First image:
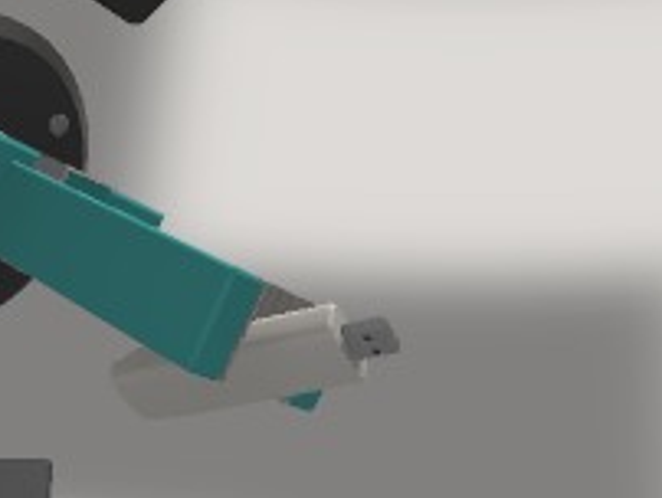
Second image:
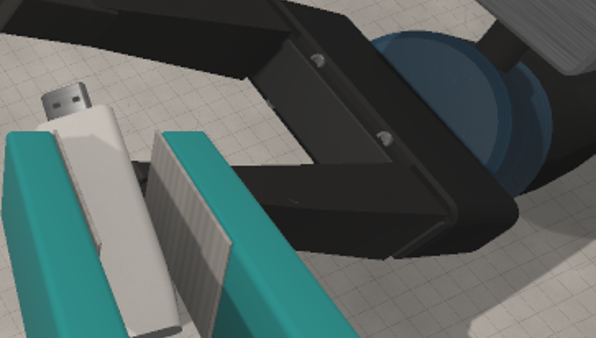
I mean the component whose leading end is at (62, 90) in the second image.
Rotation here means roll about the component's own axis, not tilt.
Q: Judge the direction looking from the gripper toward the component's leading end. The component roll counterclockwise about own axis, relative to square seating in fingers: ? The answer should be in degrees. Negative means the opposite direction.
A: 19

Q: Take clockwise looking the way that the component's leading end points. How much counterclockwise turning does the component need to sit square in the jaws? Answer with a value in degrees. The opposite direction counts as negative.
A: -19

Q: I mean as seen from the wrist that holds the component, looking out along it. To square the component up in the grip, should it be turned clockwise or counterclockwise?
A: Clockwise
